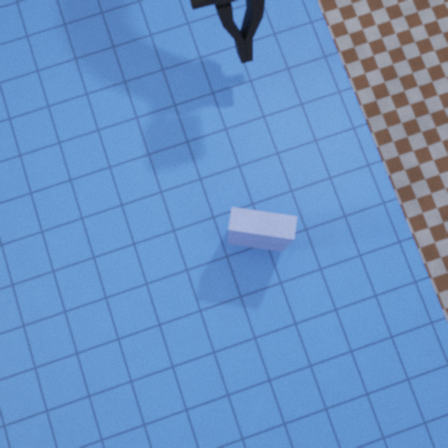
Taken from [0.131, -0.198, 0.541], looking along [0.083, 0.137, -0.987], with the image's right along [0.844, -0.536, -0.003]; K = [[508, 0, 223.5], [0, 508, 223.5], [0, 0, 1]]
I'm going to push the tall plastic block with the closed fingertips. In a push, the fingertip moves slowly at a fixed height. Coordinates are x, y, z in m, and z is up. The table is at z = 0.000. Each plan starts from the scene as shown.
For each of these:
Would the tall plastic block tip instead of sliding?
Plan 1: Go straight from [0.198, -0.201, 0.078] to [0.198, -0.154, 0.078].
Yes.
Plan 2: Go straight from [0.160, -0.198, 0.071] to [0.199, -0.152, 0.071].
Yes.
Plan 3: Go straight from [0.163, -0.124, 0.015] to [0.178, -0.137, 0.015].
No.
